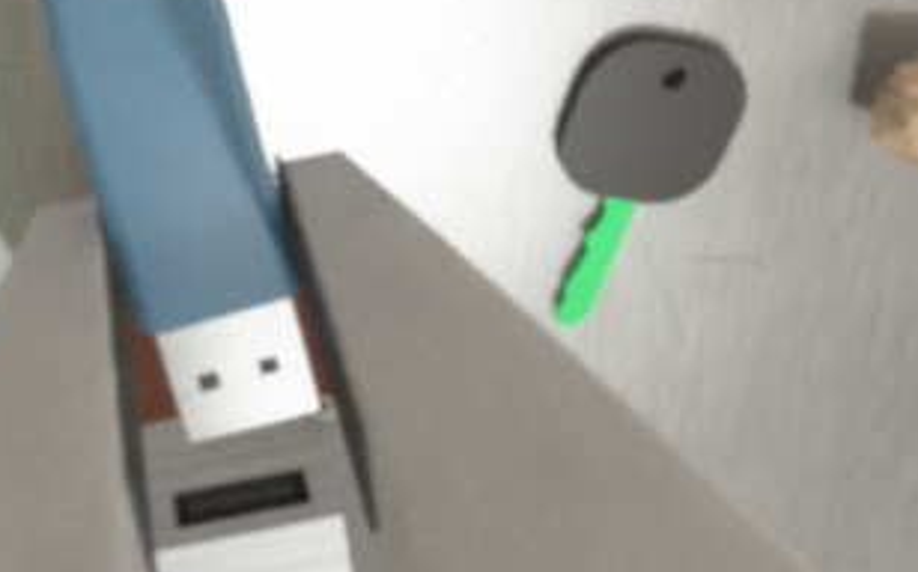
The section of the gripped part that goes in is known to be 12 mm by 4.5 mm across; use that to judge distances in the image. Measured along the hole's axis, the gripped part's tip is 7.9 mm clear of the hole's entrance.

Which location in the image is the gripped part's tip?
[252, 414]
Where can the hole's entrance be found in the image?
[241, 498]
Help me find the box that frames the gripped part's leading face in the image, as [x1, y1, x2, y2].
[184, 384, 321, 445]
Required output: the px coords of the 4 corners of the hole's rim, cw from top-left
[171, 493], [304, 467], [312, 503], [176, 529]
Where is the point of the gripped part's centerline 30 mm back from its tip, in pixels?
[162, 104]
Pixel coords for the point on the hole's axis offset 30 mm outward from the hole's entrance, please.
[184, 219]
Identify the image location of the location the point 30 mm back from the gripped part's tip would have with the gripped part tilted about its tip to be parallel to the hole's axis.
[195, 117]
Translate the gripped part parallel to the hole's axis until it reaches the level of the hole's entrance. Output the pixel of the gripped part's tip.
[264, 481]
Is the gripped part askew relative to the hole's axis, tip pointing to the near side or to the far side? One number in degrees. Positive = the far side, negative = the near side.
-7.3
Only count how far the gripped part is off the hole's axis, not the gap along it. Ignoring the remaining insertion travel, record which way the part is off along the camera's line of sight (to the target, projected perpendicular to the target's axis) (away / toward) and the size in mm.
Away, 1.7 mm
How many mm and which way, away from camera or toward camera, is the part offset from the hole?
1.7 mm away from the camera.
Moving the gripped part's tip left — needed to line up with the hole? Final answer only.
yes
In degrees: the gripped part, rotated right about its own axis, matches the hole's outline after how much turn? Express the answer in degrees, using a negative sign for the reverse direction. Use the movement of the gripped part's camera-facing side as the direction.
0.0
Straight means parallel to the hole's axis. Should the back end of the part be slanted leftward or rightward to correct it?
It should be slanted rightward.
